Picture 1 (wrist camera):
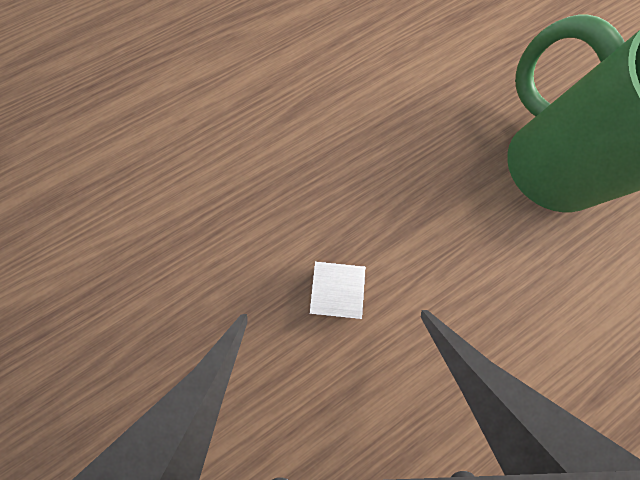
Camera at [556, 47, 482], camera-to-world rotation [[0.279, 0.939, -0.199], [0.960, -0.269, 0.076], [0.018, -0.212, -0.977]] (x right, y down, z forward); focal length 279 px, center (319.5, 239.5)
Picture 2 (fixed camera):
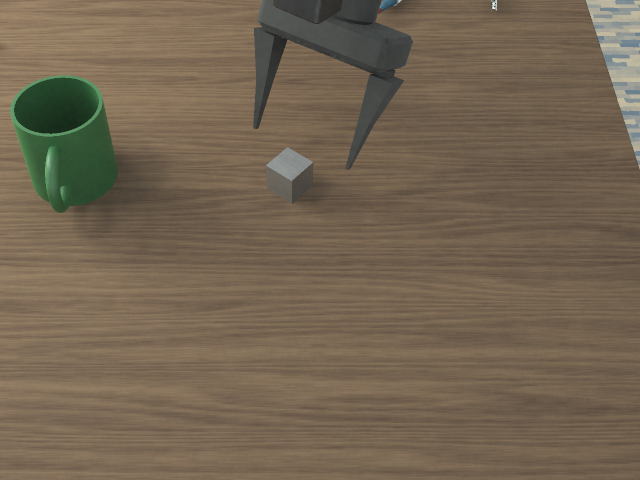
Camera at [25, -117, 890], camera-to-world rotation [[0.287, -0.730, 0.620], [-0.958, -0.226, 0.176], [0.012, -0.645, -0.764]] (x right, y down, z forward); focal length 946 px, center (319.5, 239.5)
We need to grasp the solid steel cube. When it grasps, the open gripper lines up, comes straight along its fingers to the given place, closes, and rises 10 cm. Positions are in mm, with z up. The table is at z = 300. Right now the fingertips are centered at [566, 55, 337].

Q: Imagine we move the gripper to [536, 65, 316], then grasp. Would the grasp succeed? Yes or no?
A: Yes
